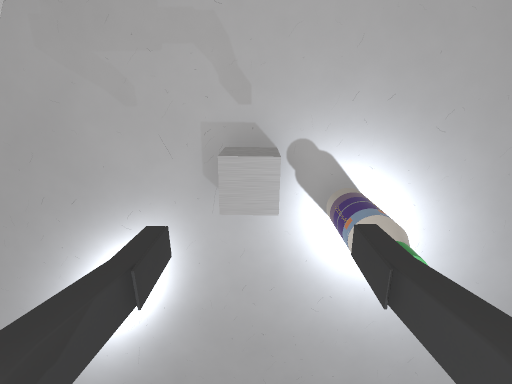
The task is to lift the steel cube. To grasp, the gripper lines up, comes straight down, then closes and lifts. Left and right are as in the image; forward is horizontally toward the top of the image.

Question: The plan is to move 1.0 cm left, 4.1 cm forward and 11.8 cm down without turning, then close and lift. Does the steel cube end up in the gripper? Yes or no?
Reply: No
